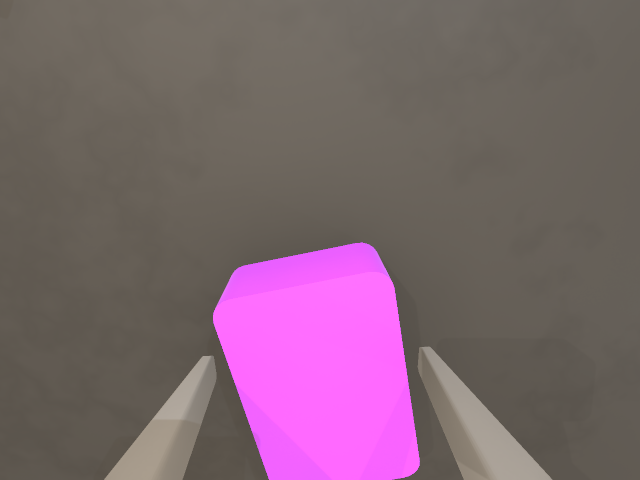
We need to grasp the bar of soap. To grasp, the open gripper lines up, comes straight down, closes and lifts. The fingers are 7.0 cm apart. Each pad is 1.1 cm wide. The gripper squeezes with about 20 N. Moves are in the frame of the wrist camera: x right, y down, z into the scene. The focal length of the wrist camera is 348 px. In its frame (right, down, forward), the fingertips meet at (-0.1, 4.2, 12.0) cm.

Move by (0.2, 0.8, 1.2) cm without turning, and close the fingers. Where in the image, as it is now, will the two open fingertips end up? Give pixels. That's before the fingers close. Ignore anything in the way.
(230, 374) and (414, 366)

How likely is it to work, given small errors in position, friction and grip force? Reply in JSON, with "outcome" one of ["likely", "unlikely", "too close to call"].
{"outcome": "likely"}
